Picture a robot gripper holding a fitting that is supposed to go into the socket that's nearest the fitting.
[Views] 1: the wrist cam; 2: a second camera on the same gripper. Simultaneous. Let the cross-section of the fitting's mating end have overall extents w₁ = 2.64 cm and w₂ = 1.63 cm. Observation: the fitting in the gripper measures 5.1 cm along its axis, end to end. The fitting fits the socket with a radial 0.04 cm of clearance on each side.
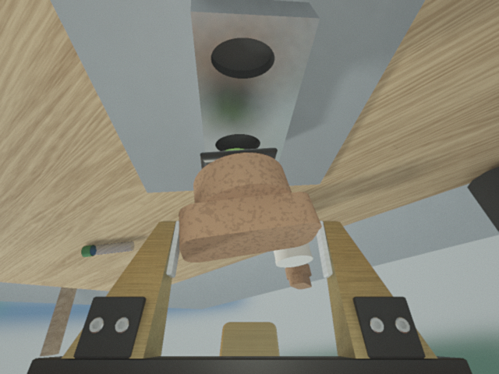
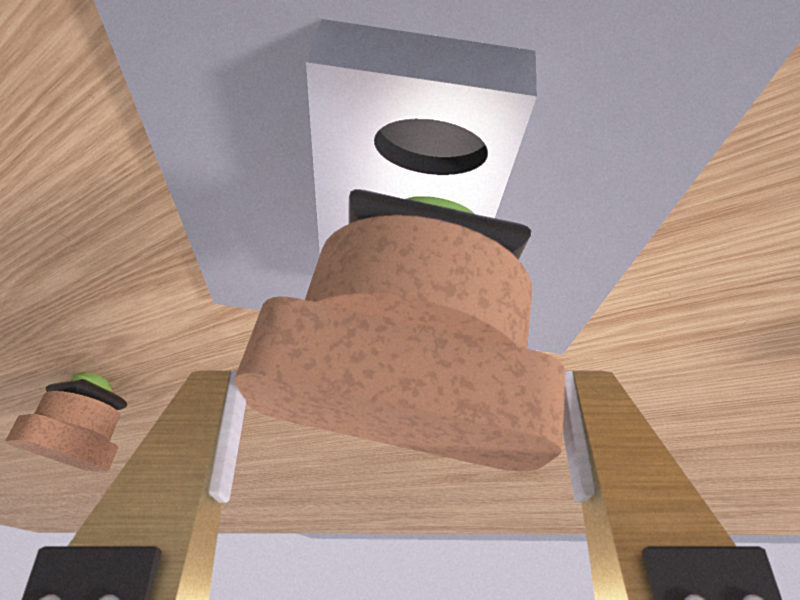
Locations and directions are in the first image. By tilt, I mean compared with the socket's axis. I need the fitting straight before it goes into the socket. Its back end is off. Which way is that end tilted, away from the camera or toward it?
Toward the camera.

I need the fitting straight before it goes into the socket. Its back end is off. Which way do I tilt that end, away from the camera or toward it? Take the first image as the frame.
Away from the camera.

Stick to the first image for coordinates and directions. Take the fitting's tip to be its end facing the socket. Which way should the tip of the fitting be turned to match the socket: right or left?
Right

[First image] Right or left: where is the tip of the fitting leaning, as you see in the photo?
left

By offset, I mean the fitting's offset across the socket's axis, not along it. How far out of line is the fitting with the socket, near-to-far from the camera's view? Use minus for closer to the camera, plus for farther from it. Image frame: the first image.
-6.3 mm

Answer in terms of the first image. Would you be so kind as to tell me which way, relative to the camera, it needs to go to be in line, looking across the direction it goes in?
Away from the camera

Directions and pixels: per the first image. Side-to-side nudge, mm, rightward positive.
3.0 mm

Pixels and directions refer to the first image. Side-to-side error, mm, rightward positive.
-3.0 mm

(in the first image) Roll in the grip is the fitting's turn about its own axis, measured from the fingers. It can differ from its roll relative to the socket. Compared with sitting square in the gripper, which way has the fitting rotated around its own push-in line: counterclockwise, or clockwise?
It has rotated clockwise, by 6 degrees.
